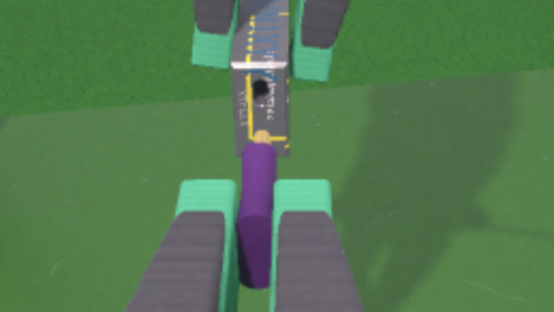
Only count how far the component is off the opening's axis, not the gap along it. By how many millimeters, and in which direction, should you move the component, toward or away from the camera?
2 mm away from the camera
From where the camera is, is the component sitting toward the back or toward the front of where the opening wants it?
front
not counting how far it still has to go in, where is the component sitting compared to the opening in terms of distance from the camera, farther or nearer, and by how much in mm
nearer, 2 mm
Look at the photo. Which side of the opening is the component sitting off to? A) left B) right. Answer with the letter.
B
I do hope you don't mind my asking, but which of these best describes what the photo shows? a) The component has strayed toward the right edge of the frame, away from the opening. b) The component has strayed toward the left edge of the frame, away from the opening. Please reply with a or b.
a
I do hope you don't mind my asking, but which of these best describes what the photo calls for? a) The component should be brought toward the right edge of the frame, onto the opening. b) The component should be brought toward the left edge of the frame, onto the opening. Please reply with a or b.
b
